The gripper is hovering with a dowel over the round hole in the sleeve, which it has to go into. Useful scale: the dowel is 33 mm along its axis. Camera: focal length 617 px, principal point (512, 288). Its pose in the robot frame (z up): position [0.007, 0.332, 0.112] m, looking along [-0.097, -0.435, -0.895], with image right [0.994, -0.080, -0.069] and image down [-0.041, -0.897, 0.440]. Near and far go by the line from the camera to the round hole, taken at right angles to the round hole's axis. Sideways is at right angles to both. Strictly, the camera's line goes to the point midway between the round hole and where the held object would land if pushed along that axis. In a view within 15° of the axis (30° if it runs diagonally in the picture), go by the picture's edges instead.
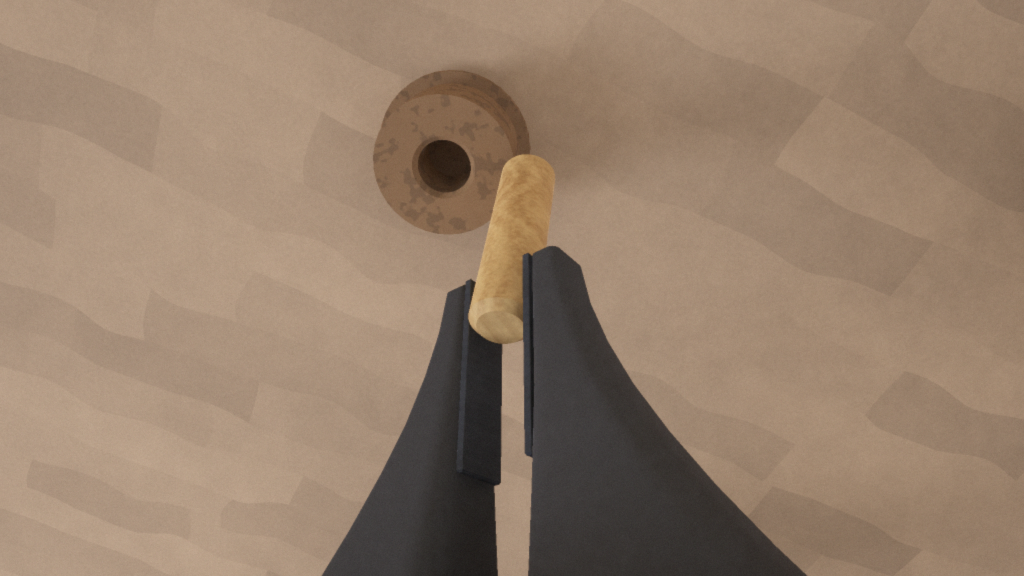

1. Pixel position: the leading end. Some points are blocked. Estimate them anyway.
(529, 172)
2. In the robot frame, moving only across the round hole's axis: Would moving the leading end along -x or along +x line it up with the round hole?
-x
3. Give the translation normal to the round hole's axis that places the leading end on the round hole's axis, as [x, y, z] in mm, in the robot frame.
[-14.0, 1.4, 0.0]
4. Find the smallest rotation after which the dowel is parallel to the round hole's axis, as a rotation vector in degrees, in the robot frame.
[-19, 5, 0]
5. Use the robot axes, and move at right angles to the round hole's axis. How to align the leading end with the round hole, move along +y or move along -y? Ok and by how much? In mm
+y, 1.4 mm
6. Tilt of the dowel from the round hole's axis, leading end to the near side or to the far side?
Near side
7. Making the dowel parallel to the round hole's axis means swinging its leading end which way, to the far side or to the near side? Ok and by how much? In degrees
Far side, 19.5°
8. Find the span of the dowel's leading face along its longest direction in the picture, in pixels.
39 px
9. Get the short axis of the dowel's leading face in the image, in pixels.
32 px
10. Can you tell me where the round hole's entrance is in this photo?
(443, 167)
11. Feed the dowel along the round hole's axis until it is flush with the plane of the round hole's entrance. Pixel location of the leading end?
(529, 170)
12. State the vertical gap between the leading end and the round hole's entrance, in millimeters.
1.2 mm
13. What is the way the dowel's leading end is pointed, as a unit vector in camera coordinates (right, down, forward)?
[0.13, -0.71, 0.69]
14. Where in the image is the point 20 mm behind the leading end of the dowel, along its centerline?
(513, 257)
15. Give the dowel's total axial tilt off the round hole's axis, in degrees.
19.8°
